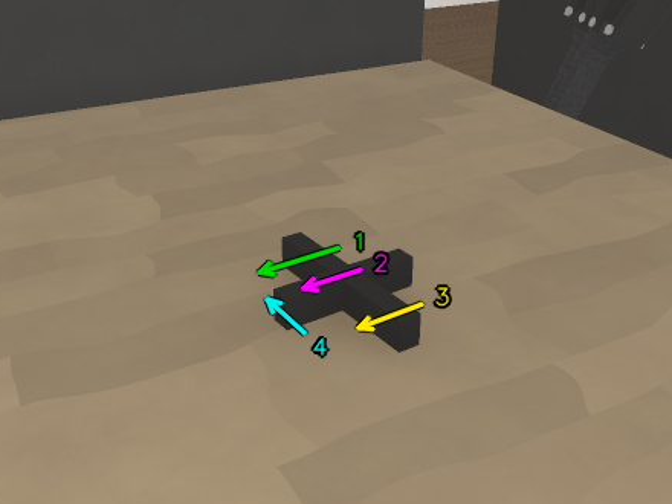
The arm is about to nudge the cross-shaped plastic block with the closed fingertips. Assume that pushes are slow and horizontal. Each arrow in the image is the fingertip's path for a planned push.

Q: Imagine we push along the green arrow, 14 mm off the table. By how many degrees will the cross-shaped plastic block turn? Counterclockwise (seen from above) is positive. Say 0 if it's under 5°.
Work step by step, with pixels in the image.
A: The push goes from (338, 248) to (260, 272).
In the image, it goes mostly left.
The center of mass is at (345, 287).
The push's line passes above the center of mass.
Pushing left, above the center of mass, turns it counterclockwise.
Answer: 40
